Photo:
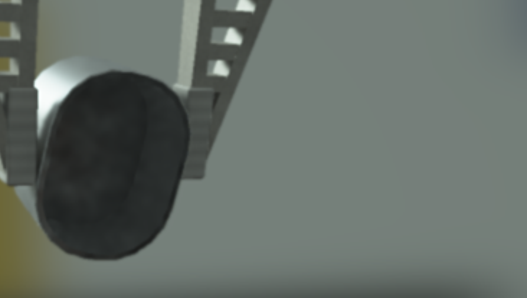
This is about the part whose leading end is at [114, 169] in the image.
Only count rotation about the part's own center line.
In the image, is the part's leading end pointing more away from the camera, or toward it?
Toward
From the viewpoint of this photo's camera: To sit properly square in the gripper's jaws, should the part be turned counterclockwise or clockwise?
Counterclockwise
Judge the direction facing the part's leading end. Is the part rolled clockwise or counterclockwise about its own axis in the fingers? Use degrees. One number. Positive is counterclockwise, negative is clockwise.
-11
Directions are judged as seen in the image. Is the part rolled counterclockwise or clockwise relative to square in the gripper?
Clockwise
